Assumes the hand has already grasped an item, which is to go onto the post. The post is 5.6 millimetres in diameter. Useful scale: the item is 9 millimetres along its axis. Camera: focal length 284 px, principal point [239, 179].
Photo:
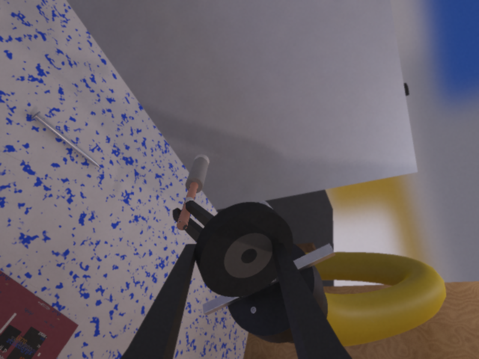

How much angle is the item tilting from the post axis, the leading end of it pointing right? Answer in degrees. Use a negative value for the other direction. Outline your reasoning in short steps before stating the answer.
Leading end at [240, 244]
10 mm back along its center line: [249, 257]
If it were straight, that would be at [241, 257]
The difference has a component of 8.2 px right
At about 2.39 px/mm, that's 8.2 / 2.39 = 3.4 mm
Its tail end leans asin(3.4 / 10) = 20° that way, so its leading end points left
=> -20
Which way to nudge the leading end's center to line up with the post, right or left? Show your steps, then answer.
Leading end at [240, 244], post at [181, 225]
Gap along the axis ≈ 21.4 mm
Pushed straight on, it lands at [239, 220]
Its miss has a component of 56.6 px right
Scale that way ≈ 1.94 px/mm
Offset = 56.6 / 1.94 = 29.2 mm
=> Left
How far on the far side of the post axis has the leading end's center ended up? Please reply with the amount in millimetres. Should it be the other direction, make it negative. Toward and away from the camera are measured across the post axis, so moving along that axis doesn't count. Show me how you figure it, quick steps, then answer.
Leading end at [240, 244], post at [181, 225]
Gap along the axis ≈ 21.4 mm
Pushed straight on, it lands at [239, 220]
Its miss has a component of 12.4 px toward the camera
Scale that way ≈ 1.68 px/mm
Offset = 12.4 / 1.68 = 7.4 mm
=> -7.4
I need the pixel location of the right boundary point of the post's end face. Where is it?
[187, 226]
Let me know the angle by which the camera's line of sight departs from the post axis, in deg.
32 degrees
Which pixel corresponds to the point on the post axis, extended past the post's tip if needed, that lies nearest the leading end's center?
[174, 250]
